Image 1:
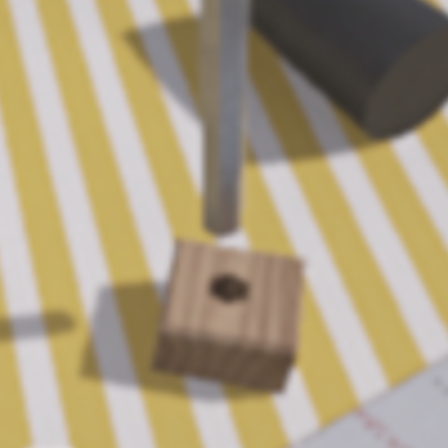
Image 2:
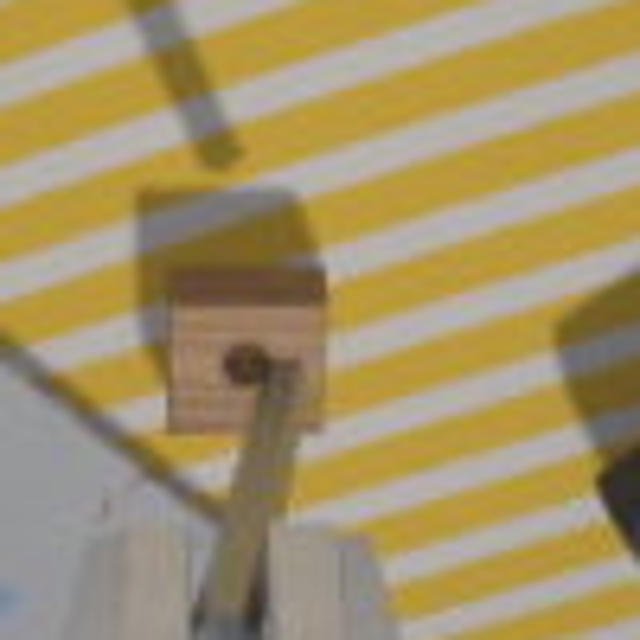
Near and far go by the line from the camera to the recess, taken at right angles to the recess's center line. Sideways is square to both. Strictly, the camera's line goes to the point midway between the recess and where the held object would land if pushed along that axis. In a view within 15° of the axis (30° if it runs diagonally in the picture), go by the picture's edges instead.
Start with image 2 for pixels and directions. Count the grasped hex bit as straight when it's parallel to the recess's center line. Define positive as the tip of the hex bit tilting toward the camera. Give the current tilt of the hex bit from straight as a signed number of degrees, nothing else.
-10
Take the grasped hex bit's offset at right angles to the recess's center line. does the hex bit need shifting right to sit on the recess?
no
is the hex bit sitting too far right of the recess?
yes
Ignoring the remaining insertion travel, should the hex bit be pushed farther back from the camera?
Yes.
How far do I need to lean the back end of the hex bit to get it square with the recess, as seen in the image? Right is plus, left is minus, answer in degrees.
7°
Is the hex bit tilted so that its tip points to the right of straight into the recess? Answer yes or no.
yes
